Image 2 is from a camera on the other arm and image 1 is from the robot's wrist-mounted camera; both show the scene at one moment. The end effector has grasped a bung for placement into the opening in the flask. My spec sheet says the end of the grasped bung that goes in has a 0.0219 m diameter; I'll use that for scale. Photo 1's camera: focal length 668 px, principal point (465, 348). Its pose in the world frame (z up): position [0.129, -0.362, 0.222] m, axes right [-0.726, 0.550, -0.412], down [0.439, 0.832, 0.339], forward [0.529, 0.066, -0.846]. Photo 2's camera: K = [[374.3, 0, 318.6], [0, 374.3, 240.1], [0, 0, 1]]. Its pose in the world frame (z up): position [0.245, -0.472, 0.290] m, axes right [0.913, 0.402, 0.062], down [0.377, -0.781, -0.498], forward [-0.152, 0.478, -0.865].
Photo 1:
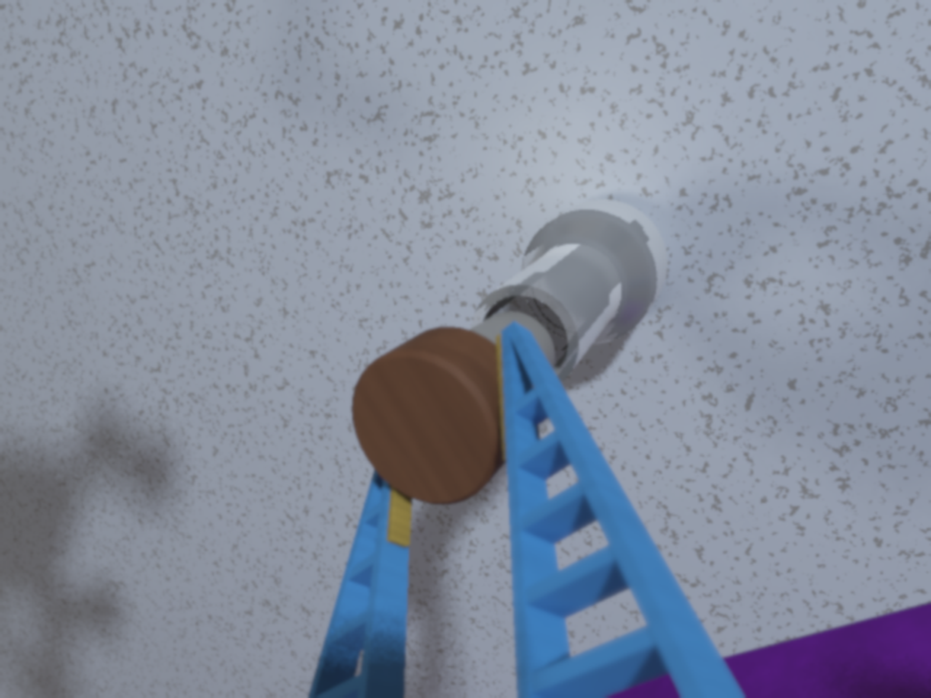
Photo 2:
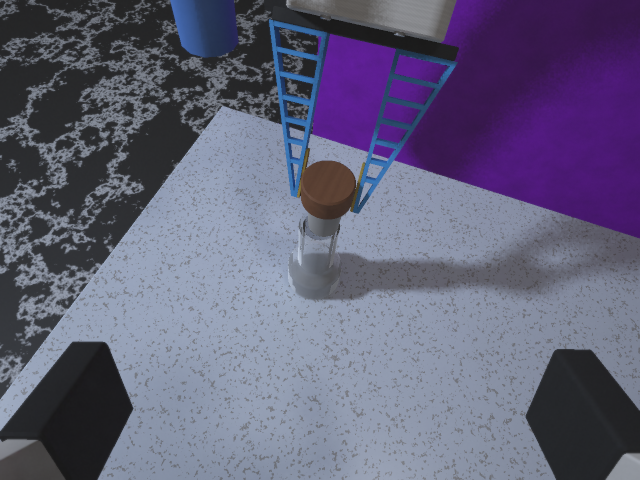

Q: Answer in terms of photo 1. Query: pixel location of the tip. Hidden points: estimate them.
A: (514, 352)
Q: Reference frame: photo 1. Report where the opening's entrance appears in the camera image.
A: (523, 339)
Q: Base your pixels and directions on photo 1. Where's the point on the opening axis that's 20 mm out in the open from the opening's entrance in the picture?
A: (491, 370)
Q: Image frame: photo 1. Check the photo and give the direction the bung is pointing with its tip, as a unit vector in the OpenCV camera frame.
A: [0.44, -0.31, 0.84]
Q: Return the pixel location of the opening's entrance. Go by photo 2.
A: (319, 225)
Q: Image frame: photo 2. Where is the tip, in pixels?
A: (323, 223)
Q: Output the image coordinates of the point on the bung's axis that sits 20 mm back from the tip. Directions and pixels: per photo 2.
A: (325, 206)
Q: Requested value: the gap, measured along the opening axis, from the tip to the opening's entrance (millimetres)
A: 2.9
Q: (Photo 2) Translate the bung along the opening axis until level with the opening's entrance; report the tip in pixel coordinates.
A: (323, 225)
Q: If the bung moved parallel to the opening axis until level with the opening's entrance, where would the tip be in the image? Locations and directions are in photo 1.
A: (518, 348)
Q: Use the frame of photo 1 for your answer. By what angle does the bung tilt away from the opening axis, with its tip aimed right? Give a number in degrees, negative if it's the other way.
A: 2
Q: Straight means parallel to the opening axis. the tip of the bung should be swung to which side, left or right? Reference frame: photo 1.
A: left
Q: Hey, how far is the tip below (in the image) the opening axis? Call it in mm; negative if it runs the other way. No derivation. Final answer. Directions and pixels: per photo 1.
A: 2.3
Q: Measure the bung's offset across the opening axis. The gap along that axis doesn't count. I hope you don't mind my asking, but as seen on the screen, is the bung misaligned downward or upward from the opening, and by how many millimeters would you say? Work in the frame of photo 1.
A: Downward, 2.3 mm
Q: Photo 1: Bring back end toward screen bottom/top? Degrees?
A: Toward screen bottom, 2°
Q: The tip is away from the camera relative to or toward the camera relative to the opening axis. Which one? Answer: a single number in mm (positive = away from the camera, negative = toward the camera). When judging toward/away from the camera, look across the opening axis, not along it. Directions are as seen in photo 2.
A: 0.5
